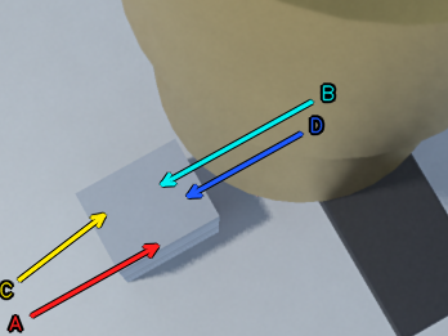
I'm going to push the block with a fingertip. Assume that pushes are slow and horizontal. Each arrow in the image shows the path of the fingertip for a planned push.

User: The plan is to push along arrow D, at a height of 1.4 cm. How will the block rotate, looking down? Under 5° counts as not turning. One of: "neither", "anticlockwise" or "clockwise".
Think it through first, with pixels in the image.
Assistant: The push goes from (300, 133) to (189, 195).
In the image, it goes mostly left.
The center of mass is at (150, 213).
The push's line passes through the center of mass.
Pushing left, through the center of mass, slides it with almost no turn.
Answer: neither
